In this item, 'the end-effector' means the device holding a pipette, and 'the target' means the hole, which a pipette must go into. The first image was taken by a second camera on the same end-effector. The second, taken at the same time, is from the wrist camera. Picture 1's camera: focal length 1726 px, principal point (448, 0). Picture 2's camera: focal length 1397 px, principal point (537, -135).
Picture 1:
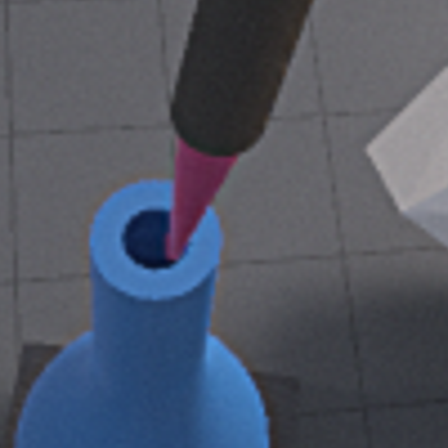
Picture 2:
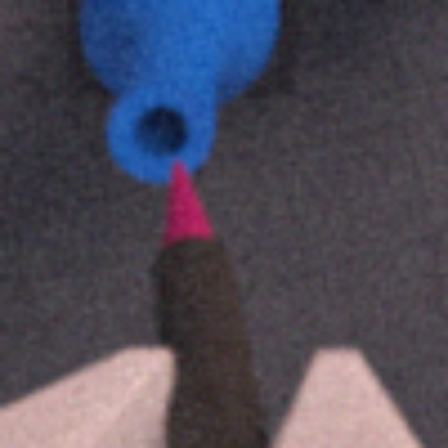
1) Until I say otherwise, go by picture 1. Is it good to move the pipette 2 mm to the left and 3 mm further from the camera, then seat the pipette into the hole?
No. Swing the pipette's tail end 5 degrees to the left and 2 degrees further from the camera, pivoting on its tip. Then make that move, and slide it straight in.
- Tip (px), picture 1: (174, 254)
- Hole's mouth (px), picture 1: (156, 238)
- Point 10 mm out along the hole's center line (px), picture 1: (159, 187)
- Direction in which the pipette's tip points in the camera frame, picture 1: [-0.25, 0.49, 0.83]
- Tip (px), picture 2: (177, 166)
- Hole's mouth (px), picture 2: (161, 132)
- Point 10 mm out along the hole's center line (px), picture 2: (156, 161)
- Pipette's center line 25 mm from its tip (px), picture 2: (191, 261)
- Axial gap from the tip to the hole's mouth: 3 mm
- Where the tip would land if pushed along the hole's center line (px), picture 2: (178, 156)
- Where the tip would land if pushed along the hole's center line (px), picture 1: (172, 270)
